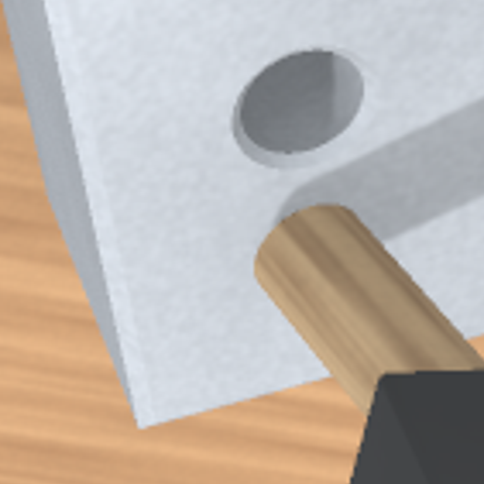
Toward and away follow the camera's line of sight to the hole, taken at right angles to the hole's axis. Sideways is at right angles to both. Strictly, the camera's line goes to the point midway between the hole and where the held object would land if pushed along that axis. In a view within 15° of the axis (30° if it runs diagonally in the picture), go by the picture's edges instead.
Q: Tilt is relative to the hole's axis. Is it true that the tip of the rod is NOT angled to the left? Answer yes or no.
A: no
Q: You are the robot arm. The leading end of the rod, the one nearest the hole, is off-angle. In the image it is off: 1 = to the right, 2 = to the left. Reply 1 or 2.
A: 2
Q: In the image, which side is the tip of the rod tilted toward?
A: Left
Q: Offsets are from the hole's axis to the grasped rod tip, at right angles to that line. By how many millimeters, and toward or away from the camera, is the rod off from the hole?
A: 9.1 mm away from the camera.
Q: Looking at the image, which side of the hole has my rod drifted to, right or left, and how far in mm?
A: Left, 4.1 mm
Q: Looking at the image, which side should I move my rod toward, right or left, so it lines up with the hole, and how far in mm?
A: Right, 4.1 mm
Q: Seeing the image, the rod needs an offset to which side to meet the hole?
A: The right
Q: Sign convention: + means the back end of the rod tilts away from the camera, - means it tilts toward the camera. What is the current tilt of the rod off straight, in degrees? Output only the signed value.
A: +6.8
